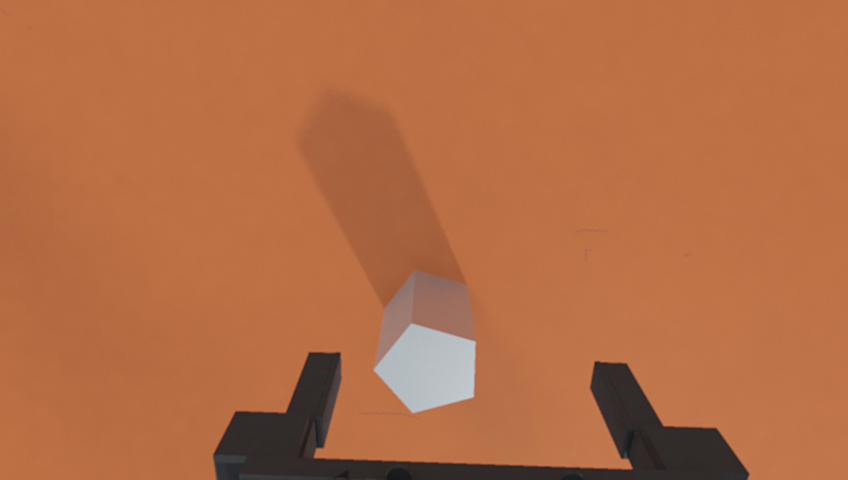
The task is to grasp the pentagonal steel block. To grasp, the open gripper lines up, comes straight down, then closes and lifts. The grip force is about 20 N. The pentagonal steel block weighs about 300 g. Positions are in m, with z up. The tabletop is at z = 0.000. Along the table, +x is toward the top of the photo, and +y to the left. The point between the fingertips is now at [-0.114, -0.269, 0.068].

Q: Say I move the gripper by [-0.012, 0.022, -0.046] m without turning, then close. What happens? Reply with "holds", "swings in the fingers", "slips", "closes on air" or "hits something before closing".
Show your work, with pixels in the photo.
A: Open fingertips: [304, 321] and [496, 328]
Their height above the table: 0.022 m
Way in: clear.
The fingers overlap it by 0.021 m from their tips.
Width at the pads: 0.033 m
Once gripped, the pads press on it about 20° from head-on.
Weight: about 300 g
Center of mass: [429, 336], 0.005 m horizontally from the middle of where it's gripped
The pads can hold that.
Answer: holds

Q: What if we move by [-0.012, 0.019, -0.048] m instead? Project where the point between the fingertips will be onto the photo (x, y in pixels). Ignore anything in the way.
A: [409, 322]

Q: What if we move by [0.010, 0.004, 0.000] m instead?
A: [454, 339]
